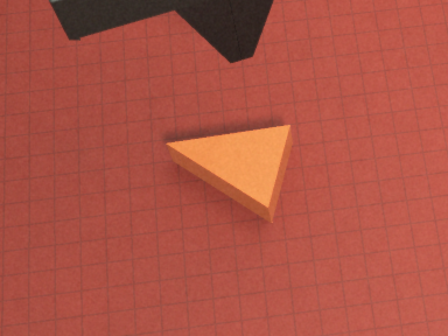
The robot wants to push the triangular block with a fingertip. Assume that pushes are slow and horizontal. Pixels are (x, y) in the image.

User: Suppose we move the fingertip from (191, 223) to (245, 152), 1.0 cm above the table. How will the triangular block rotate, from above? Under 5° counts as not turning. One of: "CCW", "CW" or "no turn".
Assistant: CW
